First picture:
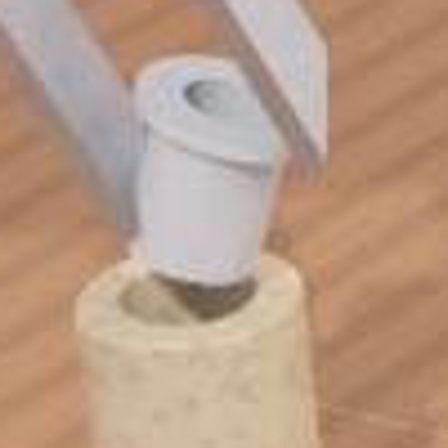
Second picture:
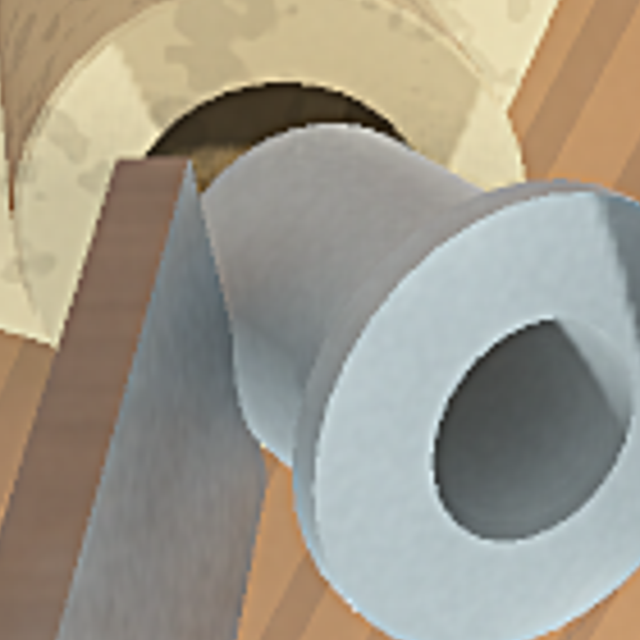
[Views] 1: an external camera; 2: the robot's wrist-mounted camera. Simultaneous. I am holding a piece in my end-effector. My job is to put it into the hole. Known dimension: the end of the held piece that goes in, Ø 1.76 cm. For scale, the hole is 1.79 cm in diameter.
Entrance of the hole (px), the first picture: [188, 294]
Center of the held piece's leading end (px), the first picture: [189, 248]
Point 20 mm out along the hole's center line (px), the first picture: [171, 153]
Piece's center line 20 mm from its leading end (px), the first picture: [225, 111]
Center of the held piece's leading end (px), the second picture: [315, 278]
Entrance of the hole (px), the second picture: [281, 230]
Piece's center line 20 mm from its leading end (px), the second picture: [519, 420]
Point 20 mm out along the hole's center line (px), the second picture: [343, 390]
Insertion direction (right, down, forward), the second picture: [-0.32, -0.49, 0.81]
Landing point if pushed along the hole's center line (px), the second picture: [296, 231]
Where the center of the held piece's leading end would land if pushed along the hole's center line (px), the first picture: [194, 294]

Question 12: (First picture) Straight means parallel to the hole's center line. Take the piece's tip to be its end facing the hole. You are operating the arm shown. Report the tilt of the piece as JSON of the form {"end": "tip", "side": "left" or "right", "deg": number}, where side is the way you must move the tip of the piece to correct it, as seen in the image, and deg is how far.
{"end": "tip", "side": "right", "deg": 19}

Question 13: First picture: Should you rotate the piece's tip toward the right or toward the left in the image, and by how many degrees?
Toward the right, 19°

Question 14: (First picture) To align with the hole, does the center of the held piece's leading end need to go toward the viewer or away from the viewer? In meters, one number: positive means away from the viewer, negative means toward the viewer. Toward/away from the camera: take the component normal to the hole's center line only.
0.000

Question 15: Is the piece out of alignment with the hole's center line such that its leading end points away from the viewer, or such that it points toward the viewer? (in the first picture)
Away

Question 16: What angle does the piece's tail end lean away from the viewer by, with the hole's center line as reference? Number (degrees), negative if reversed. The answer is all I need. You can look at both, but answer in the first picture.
-4
